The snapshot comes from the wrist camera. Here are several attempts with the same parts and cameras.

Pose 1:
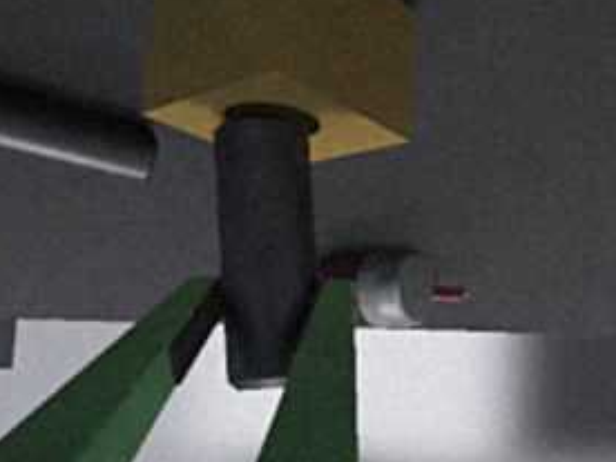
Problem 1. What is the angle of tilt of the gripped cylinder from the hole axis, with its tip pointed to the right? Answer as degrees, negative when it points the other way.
-7
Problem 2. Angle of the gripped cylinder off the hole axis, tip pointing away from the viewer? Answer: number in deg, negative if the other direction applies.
0
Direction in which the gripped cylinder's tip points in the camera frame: [-0.07, -1.00, 0.06]

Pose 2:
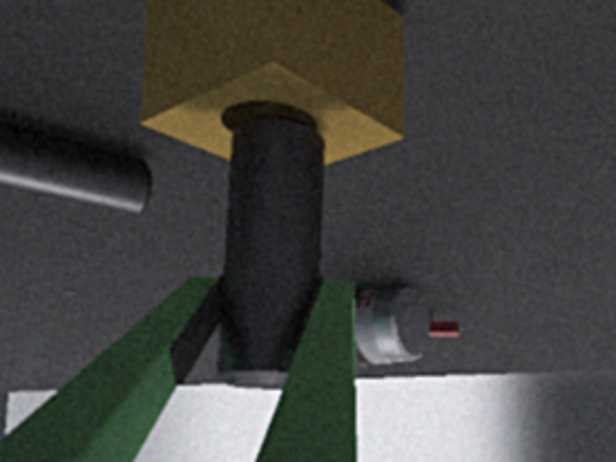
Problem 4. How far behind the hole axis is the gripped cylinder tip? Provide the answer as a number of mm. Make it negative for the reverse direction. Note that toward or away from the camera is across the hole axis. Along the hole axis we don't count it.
+1.2
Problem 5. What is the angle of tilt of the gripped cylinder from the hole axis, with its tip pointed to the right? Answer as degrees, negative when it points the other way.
+2
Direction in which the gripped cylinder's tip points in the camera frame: [0.01, -0.98, 0.17]

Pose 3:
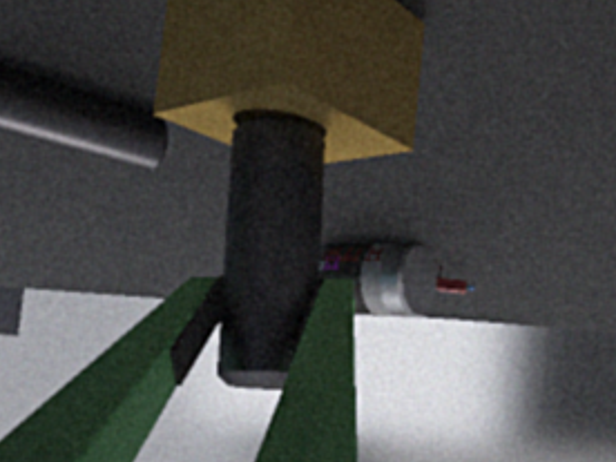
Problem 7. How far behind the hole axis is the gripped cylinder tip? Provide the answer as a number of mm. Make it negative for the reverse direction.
-0.1
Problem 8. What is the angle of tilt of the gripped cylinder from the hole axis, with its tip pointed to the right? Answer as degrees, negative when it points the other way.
-3
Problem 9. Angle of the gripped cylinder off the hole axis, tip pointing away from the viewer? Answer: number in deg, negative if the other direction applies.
+7
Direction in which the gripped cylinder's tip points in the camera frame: [0.01, -0.98, 0.17]

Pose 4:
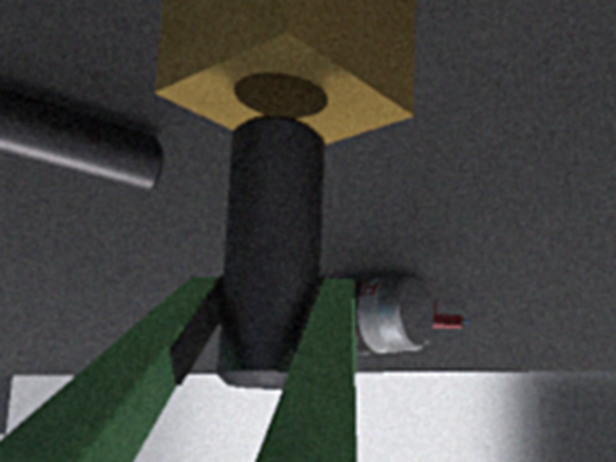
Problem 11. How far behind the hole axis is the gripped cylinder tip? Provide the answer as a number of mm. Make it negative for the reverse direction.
0.0
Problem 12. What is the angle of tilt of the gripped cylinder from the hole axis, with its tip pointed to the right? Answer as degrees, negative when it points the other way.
0
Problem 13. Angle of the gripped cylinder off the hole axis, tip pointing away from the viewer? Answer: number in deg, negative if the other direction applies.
0
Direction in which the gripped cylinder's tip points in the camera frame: [0.01, -0.98, 0.17]

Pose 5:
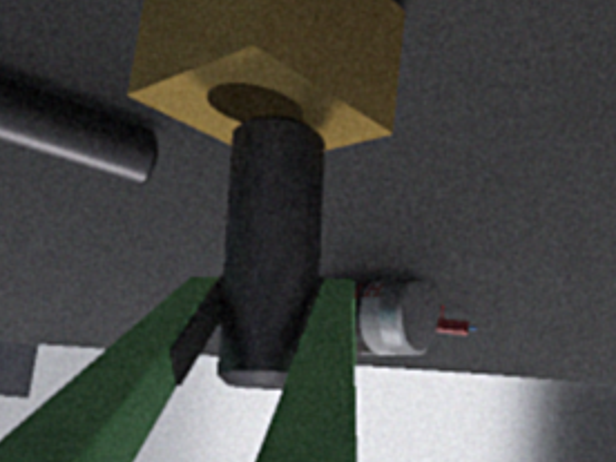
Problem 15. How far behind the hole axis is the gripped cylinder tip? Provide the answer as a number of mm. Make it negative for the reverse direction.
+2.1
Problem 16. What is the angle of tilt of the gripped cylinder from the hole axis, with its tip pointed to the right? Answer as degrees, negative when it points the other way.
-4
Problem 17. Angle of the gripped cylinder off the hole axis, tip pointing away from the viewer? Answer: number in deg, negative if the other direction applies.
+2
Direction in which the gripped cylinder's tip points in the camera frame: [0.01, -0.98, 0.17]

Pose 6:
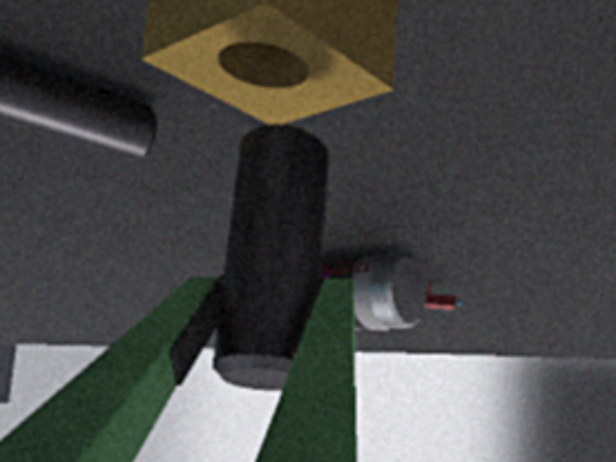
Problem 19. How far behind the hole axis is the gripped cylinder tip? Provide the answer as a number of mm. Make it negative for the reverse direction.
+1.1
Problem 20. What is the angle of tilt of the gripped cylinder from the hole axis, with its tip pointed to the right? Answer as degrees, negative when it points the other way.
+1
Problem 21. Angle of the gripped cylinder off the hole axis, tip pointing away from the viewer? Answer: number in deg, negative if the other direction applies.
+12
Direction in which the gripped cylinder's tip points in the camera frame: [0.01, -0.94, 0.35]

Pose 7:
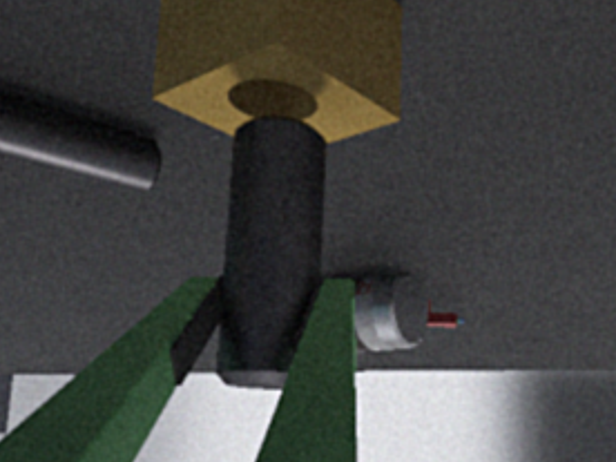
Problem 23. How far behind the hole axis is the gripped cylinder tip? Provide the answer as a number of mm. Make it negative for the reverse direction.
-7.7
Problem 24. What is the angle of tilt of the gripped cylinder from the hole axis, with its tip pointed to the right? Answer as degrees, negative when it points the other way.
+1
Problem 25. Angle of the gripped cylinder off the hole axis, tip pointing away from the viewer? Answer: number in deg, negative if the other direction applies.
0
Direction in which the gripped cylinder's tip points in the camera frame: [0.02, -0.98, 0.18]

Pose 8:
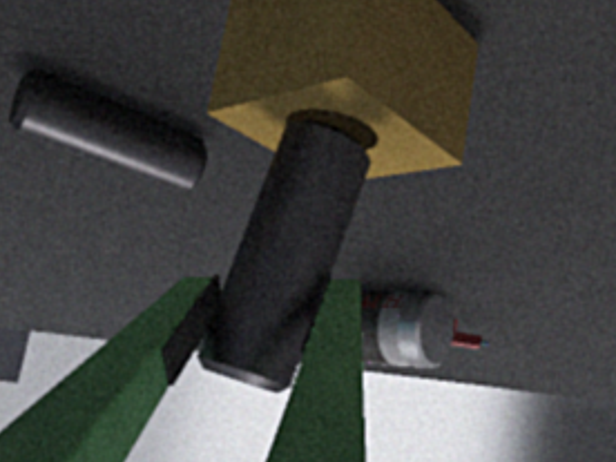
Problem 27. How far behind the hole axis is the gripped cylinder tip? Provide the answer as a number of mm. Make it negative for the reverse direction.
+0.1
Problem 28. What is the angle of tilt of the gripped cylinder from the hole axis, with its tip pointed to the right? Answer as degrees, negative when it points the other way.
+10
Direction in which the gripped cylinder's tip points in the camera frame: [0.31, -0.94, 0.17]
